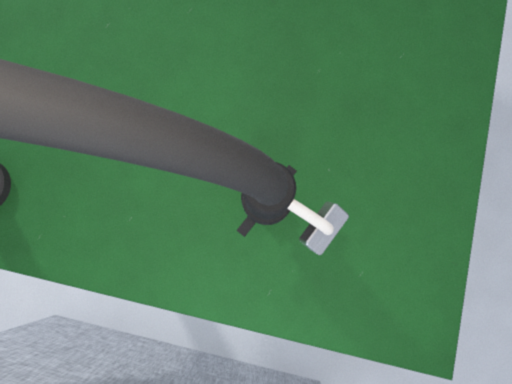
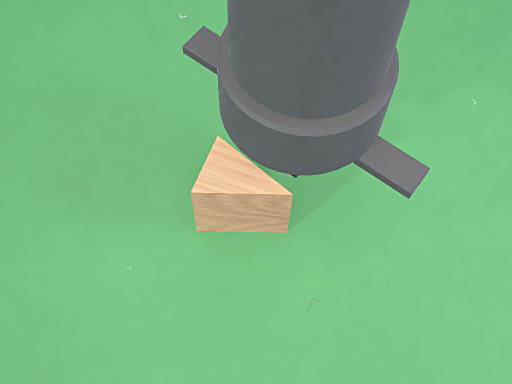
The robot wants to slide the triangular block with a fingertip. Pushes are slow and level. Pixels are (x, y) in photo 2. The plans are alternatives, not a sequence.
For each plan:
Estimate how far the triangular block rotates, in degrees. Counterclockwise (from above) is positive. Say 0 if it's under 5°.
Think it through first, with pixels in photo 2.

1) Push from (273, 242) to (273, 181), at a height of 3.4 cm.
Center of mass: (234, 194)
Looking along the push, its line passes 1.9 cm right of the center of mass.
Pushing on the right turns it counterclockwise.
Answer: 46

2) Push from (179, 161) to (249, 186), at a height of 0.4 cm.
Center of mass: (234, 194)
Looking along the push, its line passes 1.5 cm left of the center of mass.
Pushing on the left turns it clockwise.
Answer: -29
